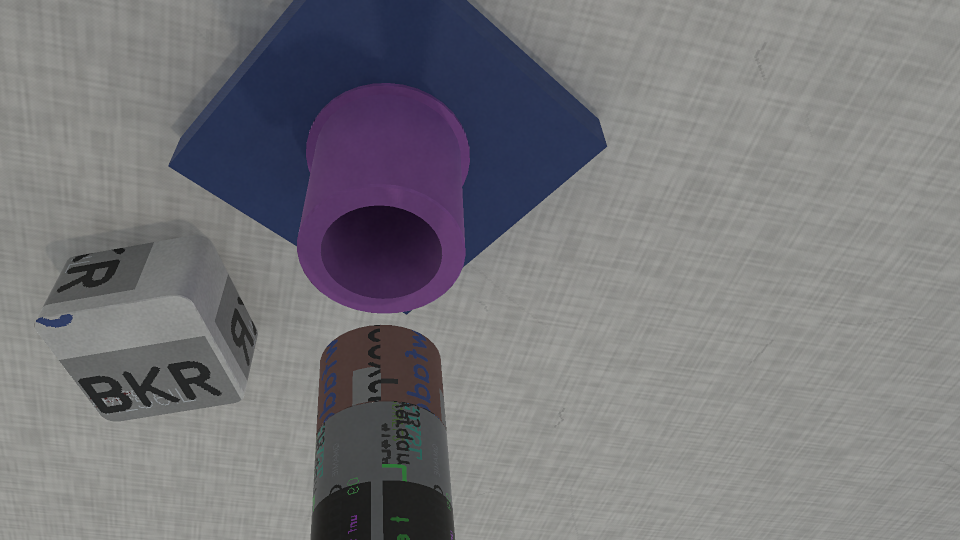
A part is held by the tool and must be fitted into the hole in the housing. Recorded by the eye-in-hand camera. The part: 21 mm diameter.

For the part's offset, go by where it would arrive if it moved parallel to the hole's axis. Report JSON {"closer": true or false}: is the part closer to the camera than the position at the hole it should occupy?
{"closer": false}
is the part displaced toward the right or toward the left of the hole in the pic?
toward the right
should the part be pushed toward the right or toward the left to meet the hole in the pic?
toward the left
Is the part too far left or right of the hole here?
right
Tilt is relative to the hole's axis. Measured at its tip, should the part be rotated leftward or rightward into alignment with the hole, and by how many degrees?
Rightward, 3°
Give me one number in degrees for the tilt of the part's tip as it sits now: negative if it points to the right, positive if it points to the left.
+3°
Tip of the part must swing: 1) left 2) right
2
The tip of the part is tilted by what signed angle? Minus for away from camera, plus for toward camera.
+3°
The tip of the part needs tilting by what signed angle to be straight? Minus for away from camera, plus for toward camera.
-3°
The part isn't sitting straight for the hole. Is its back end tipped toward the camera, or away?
Away
